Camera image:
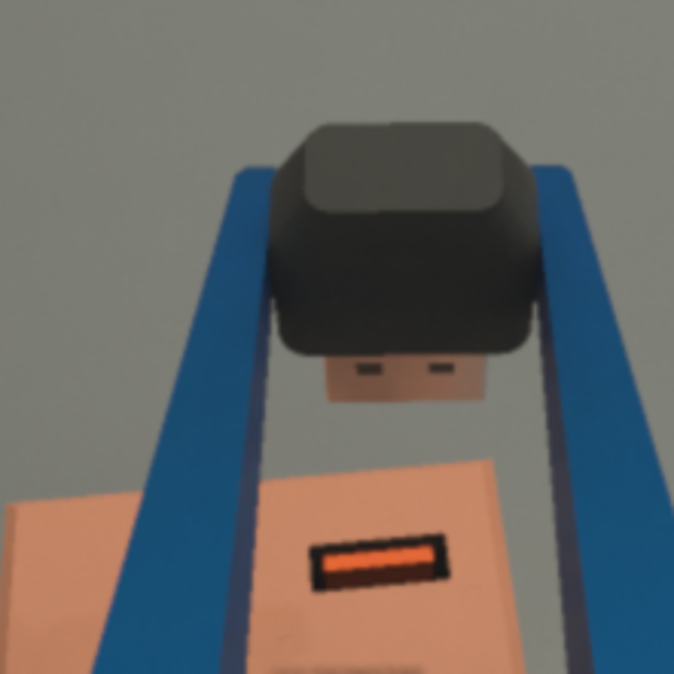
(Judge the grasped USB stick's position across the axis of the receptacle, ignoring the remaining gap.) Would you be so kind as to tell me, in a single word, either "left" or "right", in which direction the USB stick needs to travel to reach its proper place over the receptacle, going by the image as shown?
left
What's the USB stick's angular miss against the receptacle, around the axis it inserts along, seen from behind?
5 degrees clockwise
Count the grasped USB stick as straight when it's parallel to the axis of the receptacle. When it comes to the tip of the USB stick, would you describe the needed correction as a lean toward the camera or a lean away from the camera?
Toward
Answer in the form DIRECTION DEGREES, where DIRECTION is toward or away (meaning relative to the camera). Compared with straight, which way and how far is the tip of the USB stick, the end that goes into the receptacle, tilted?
away 12
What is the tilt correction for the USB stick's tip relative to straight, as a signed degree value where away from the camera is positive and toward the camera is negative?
-12°
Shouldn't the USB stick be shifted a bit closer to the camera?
No
